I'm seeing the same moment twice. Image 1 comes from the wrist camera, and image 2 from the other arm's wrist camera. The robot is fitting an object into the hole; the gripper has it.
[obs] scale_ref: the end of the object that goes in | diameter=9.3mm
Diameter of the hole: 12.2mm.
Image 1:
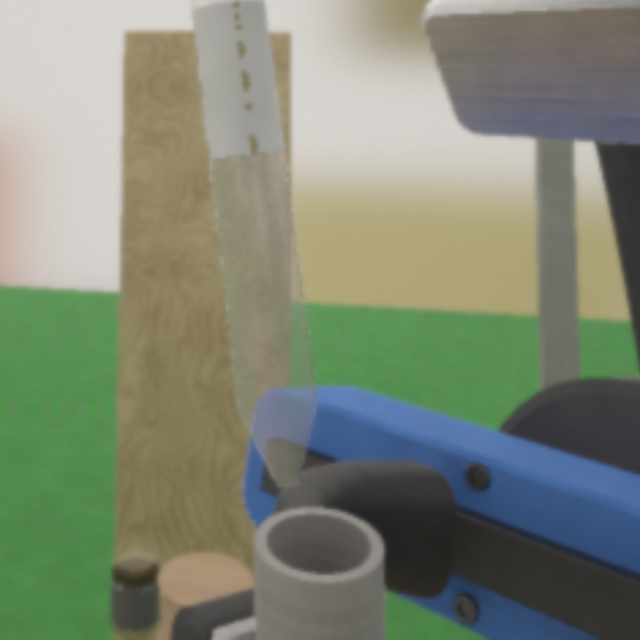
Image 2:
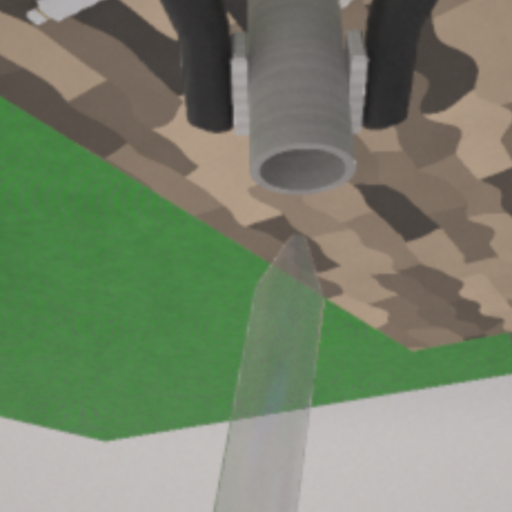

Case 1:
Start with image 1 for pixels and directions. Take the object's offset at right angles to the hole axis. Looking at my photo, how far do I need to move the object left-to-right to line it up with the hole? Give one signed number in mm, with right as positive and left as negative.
+3.5 mm
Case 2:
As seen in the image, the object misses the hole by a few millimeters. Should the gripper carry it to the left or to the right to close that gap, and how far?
To the right, 3.5 mm
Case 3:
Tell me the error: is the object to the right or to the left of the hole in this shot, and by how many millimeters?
To the left, 3.5 millimeters
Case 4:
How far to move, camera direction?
3.4 mm away from the camera.
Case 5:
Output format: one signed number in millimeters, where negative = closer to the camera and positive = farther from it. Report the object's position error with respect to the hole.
-3.4
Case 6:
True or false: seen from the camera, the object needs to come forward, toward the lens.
False
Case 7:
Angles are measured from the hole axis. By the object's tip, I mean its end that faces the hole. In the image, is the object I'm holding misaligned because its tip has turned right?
Yes
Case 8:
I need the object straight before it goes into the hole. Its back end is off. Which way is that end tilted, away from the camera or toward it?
Away from the camera.
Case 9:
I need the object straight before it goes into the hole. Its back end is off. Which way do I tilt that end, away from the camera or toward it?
Toward the camera.
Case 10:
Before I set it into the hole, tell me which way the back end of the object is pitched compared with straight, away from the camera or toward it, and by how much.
Away from the camera by 9°
